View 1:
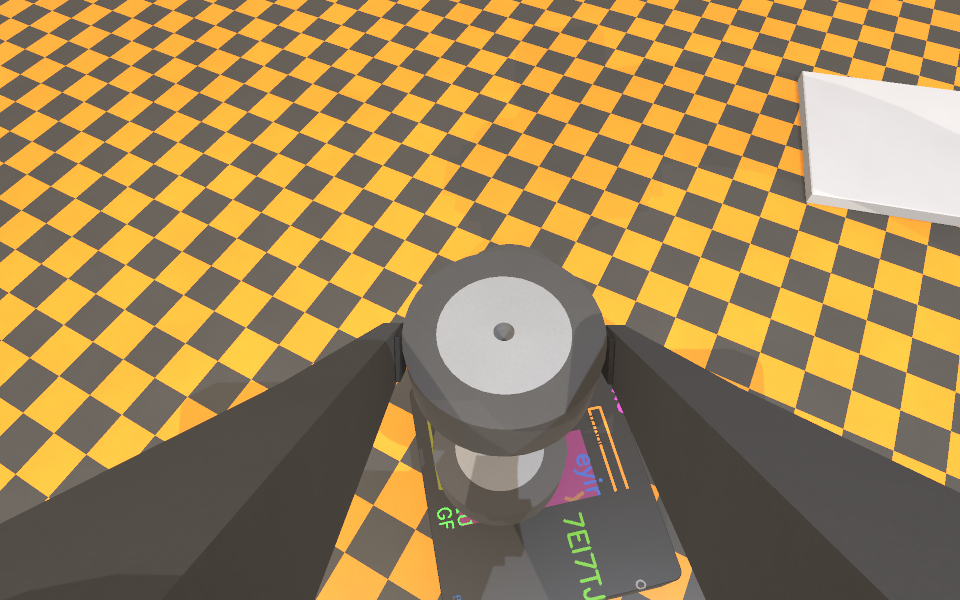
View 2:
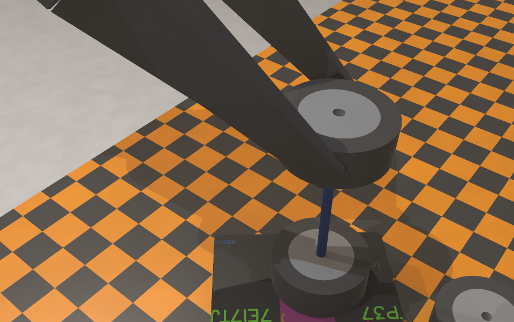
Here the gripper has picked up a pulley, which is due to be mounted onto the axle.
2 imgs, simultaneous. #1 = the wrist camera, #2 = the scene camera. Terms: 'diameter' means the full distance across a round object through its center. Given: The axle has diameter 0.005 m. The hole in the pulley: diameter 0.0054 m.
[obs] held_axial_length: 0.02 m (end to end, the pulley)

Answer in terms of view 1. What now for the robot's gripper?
It's lined up and straight, so push it straight on.
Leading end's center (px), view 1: (502,367)
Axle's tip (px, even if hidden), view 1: (501,398)
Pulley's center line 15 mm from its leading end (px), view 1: (503,341)
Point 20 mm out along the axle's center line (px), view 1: (502,372)
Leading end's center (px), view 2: (333,149)
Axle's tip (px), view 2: (328,187)
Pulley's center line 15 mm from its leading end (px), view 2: (337,122)
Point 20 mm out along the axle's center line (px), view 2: (332,154)
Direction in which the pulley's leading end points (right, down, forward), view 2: [-0.02, 0.75, 0.66]
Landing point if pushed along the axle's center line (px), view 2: (329,187)
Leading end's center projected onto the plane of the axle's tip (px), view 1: (501,398)
